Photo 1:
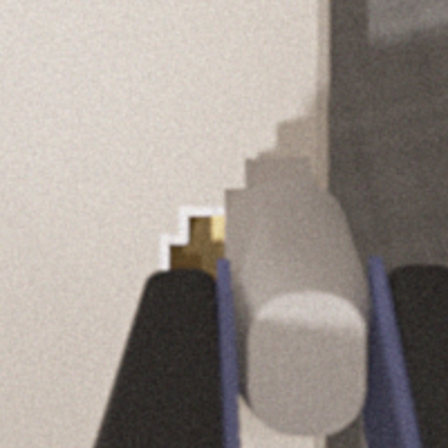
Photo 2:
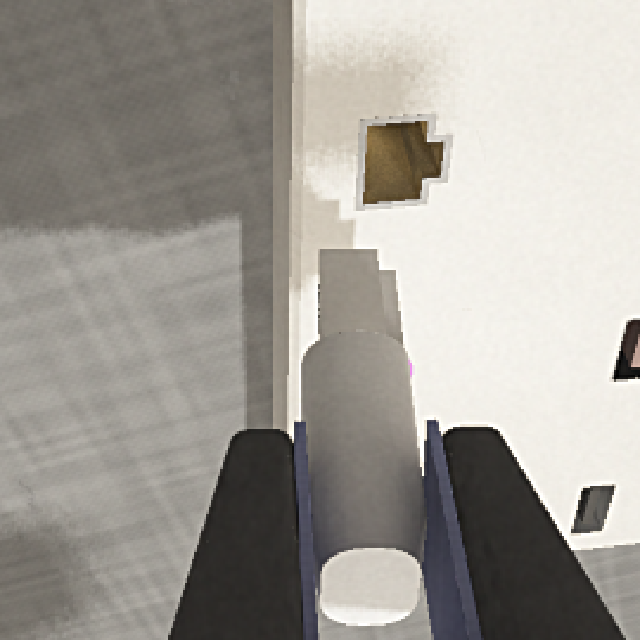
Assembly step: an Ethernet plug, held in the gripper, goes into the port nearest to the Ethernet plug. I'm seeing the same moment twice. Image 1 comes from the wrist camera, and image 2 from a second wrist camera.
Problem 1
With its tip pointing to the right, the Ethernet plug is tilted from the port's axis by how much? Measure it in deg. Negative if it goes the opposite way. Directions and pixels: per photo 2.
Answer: 6
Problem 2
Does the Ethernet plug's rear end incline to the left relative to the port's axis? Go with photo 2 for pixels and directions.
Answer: Yes
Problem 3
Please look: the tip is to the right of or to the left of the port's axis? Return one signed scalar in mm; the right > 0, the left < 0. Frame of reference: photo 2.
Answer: -9
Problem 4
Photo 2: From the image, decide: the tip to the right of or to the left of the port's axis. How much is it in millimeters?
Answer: Left, 9 mm
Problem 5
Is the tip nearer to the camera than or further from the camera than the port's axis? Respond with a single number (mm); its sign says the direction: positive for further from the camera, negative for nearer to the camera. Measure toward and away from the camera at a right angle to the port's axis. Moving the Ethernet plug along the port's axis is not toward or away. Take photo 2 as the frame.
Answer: 7
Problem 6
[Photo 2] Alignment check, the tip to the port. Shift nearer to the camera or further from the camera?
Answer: Nearer
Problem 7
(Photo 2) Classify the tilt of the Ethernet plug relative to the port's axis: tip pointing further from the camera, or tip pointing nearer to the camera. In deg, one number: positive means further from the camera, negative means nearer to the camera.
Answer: 4
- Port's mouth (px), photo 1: (218, 267)
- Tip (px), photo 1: (275, 210)
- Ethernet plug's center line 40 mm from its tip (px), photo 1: (304, 353)
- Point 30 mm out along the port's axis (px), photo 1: (191, 354)
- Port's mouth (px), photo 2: (394, 163)
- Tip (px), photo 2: (346, 285)
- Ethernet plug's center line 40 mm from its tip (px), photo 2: (368, 565)
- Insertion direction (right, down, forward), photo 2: [-0.12, -0.73, 0.68]
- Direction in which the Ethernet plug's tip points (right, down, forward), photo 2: [-0.01, -0.70, 0.72]
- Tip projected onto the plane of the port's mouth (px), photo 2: (333, 226)
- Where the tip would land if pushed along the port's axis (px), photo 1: (280, 187)
